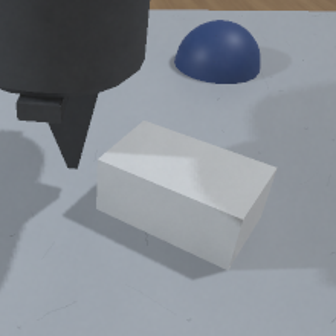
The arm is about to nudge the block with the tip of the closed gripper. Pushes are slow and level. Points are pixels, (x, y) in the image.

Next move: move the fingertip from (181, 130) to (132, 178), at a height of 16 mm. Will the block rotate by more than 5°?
Yes.
